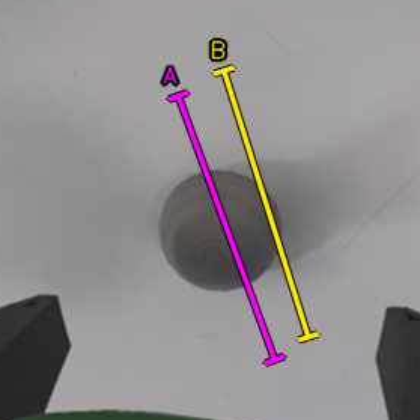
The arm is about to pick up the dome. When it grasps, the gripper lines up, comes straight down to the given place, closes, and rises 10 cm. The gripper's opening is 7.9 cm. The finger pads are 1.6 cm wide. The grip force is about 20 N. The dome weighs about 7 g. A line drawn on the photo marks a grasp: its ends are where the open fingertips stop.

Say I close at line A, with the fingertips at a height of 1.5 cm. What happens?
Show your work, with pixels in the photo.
Open fingertips: (178, 96) and (274, 359)
Way in: clear.
The fingers overlap it by 0.3 cm from their tips.
They meet a corner or a slope.
That's too steep for friction to hold.
Answer: It slips out of the fingers as they lift.
